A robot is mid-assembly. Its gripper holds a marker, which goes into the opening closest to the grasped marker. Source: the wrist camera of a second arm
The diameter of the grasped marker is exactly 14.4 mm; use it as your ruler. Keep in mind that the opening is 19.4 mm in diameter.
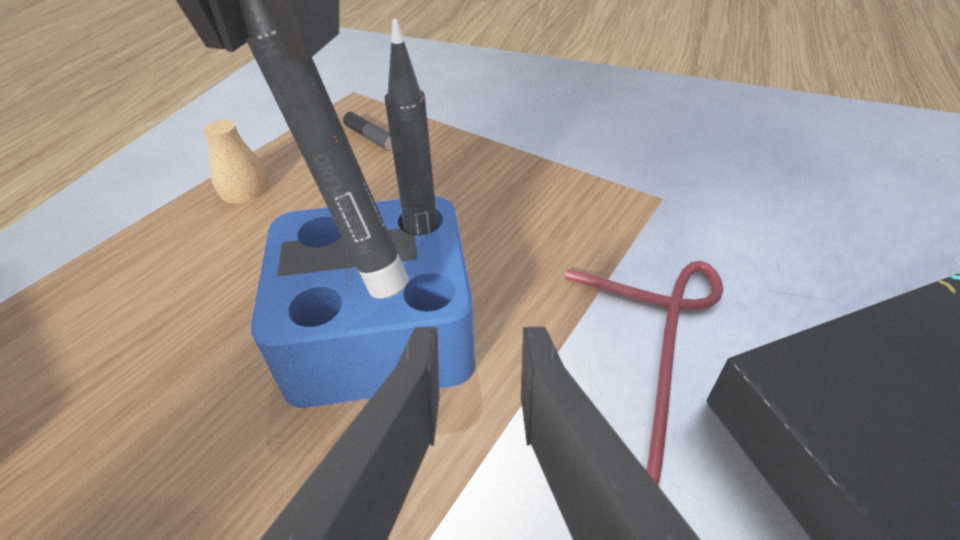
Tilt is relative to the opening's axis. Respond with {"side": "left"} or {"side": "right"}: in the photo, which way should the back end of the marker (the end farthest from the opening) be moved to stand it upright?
{"side": "right"}
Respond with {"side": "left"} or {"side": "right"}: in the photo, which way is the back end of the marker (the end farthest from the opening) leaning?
{"side": "left"}
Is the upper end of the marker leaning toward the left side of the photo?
Yes
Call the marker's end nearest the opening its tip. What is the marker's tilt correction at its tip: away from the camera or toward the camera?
The tip needs 16° away from the camera.
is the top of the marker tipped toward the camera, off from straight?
no
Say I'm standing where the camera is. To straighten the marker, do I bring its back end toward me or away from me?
Toward
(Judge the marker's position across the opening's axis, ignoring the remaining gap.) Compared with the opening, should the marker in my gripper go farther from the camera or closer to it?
It should go farther from the camera.
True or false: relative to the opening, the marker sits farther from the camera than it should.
False
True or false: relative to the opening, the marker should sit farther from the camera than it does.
True
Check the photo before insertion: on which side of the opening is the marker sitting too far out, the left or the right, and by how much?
The left, 13.6 mm
